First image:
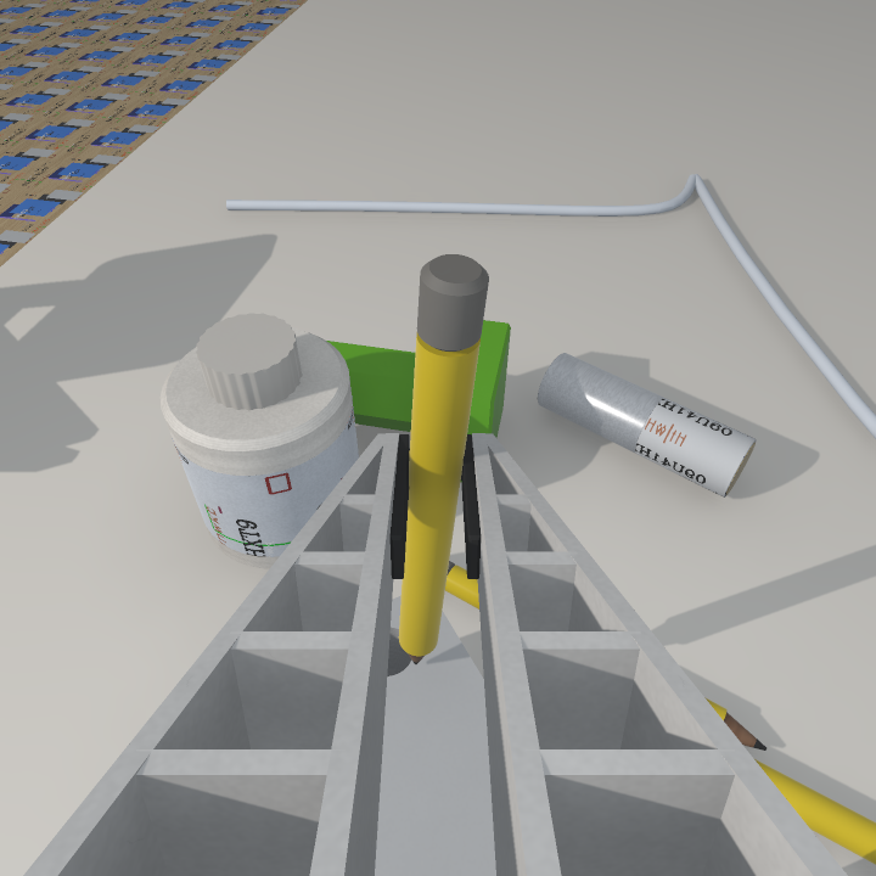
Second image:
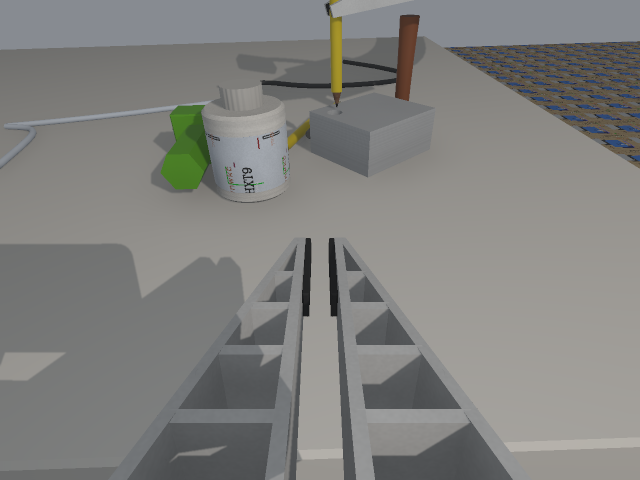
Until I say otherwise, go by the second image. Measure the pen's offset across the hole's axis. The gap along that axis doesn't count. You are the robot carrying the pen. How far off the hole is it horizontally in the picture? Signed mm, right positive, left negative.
+2 mm
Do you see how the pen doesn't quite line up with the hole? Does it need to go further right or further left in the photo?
It needs to go further left.
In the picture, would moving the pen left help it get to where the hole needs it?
Yes
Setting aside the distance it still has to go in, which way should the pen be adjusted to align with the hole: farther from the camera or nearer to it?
Nearer
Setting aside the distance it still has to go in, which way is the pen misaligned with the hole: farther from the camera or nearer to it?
Farther
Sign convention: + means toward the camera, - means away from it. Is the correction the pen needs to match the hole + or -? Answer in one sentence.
The correction is +.
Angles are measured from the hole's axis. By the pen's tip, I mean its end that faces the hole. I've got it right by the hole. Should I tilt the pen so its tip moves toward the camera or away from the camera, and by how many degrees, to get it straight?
Tip away from the camera, 4°
